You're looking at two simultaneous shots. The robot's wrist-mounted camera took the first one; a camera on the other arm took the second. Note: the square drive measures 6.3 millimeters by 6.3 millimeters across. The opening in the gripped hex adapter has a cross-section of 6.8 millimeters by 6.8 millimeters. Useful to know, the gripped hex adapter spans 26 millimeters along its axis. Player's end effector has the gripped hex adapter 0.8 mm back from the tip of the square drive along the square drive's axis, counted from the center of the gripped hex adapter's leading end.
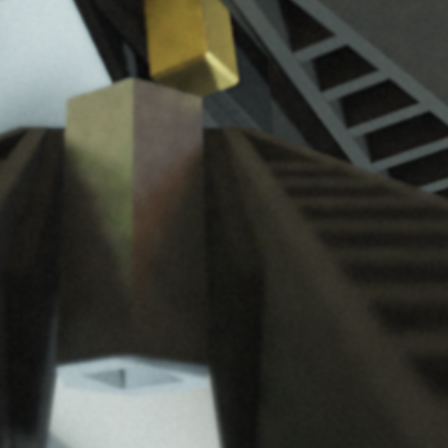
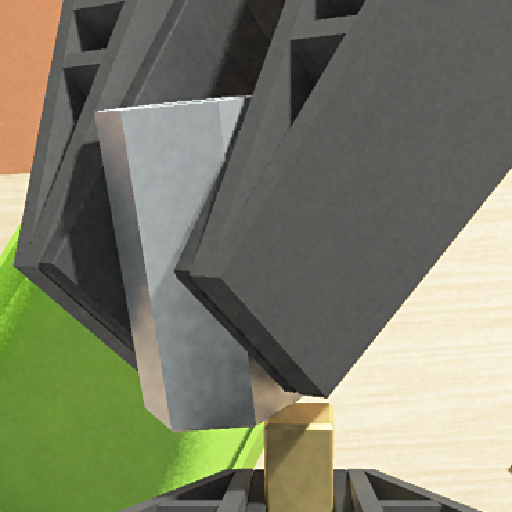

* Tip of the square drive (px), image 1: (195, 82)
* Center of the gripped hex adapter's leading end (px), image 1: (134, 113)
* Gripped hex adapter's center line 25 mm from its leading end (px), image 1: (133, 368)
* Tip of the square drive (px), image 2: (299, 412)
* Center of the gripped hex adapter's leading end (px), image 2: (223, 405)
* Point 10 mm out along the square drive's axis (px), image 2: (299, 305)
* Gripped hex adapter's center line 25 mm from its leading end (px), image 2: (184, 113)
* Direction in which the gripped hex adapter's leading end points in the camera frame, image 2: [0.09, 0.91, 0.41]
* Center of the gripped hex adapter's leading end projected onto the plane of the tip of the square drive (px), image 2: (223, 412)
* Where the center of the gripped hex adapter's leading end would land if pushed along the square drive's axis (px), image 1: (134, 107)
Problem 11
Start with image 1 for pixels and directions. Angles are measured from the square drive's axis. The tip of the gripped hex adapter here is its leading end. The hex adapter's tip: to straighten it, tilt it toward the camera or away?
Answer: Away, by 2.0°.
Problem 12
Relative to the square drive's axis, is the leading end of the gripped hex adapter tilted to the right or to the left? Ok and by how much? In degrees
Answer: Right, 4.5 degrees
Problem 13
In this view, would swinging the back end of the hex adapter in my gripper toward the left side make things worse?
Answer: Yes
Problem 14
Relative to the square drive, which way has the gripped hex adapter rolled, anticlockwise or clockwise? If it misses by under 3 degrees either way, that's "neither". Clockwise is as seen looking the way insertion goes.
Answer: neither
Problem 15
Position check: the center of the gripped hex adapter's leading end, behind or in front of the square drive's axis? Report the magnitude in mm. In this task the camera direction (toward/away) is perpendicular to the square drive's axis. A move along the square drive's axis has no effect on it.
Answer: Behind, 3.4 mm
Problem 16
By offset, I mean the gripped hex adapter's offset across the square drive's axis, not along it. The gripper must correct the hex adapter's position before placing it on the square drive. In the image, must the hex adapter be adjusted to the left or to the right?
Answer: To the right
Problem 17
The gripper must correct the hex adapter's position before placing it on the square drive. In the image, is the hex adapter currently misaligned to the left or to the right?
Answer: To the left
